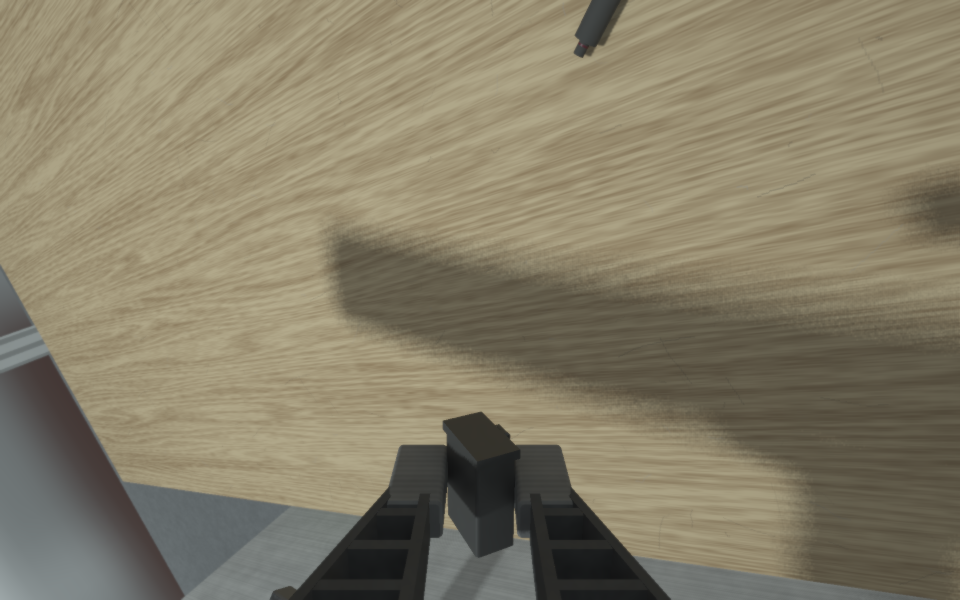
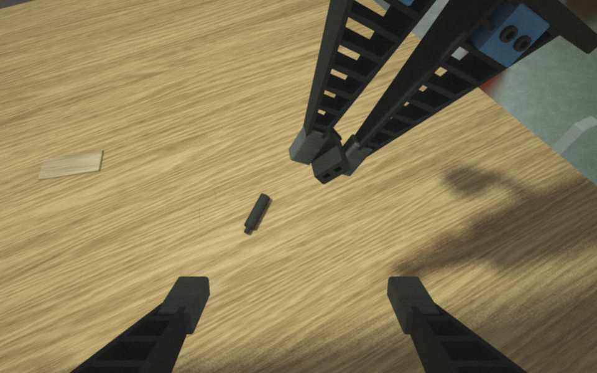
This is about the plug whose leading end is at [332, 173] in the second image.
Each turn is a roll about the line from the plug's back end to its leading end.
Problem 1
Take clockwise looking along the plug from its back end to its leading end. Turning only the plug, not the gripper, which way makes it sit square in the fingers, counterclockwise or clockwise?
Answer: clockwise
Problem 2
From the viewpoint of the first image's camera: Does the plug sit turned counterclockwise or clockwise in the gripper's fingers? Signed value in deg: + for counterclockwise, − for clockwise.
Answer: 26
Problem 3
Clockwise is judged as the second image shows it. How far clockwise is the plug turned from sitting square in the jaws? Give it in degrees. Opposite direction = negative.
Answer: 26
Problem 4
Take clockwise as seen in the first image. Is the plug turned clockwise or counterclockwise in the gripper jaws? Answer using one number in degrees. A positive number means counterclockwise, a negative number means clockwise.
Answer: 26
